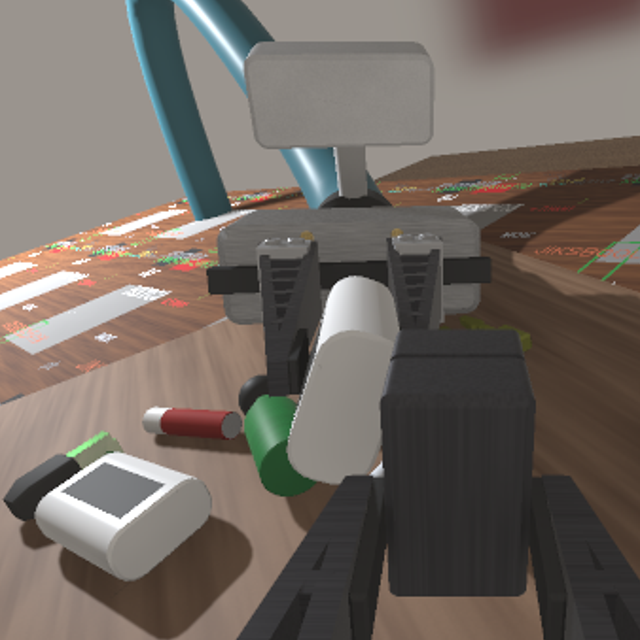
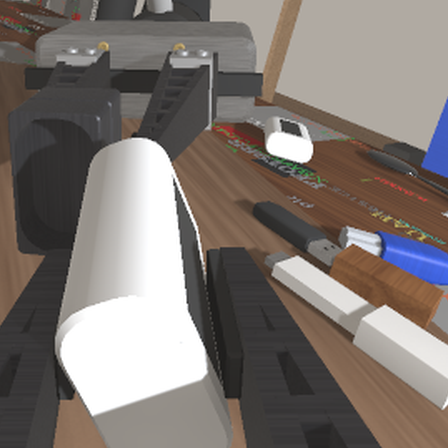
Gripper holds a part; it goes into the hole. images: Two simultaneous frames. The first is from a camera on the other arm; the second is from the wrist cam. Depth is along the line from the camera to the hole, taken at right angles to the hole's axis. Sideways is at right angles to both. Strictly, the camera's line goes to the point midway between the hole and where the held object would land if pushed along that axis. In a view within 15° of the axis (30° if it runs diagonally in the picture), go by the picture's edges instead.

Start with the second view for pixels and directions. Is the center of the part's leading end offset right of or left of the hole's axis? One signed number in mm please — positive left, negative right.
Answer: -19
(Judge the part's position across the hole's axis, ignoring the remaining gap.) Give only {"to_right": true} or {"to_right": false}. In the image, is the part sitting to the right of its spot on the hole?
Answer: {"to_right": true}
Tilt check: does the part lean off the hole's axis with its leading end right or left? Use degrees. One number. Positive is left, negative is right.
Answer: 10
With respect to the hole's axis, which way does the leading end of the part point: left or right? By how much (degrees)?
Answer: Left, 10°
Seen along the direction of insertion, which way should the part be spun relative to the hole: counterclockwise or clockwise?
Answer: It should be spun clockwise.
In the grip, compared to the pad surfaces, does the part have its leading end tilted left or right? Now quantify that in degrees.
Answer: 0°
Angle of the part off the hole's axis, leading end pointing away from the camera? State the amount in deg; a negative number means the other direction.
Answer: 0
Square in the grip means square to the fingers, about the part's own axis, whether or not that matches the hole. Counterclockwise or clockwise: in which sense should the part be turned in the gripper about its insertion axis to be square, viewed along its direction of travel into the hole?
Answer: Clockwise
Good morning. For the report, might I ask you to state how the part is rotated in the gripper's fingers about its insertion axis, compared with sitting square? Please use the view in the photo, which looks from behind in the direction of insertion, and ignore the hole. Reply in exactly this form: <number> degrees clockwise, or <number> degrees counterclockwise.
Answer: 20 degrees counterclockwise
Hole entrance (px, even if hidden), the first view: (457, 418)
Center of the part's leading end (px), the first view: (346, 411)
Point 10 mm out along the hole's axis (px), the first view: (457, 391)
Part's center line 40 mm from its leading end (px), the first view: (350, 342)
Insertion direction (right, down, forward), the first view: [0.00, 0.33, -0.94]
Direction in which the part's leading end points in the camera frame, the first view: [0.15, 0.24, -0.96]
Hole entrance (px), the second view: (56, 188)
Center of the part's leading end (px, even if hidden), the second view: (145, 202)
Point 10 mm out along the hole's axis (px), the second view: (41, 209)
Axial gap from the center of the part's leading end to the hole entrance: 3 mm
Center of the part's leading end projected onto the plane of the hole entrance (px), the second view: (147, 195)
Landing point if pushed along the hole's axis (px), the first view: (343, 420)
